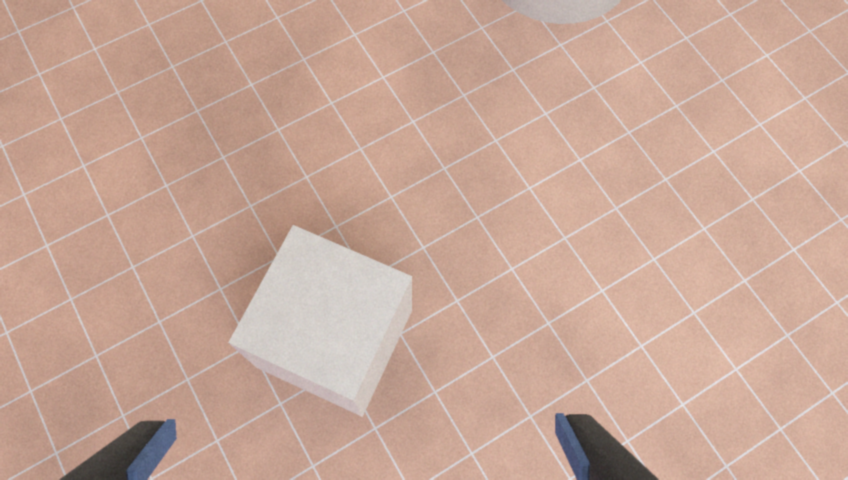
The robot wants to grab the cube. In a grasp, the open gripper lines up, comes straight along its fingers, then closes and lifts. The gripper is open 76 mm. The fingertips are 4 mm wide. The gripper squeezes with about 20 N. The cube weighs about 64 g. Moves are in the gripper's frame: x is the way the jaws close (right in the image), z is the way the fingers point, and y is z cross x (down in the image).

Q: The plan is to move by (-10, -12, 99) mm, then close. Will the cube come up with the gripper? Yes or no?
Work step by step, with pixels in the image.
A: Open fingertips: (239, 268) and (467, 266)
Their height above the table: 25 mm
Way in: clear.
The fingers overlap it by 20 mm from their tips.
Width at the pads: 46 mm
Once gripped, the pads press on it about 15° from head-on.
Weight: about 64 g
Center of mass: (329, 324)
The pads can hold that.
Answer: Yes

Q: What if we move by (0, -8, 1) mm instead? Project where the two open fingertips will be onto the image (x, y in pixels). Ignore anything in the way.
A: (175, 389) and (554, 383)

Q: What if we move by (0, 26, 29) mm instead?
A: (221, 476) and (528, 471)

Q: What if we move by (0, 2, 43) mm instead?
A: (229, 364) and (521, 360)
